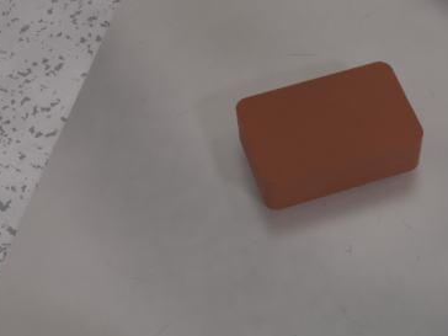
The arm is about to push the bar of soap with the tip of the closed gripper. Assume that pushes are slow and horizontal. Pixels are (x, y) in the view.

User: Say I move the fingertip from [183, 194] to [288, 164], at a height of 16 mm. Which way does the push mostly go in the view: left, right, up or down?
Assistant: right

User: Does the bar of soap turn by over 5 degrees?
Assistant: Yes
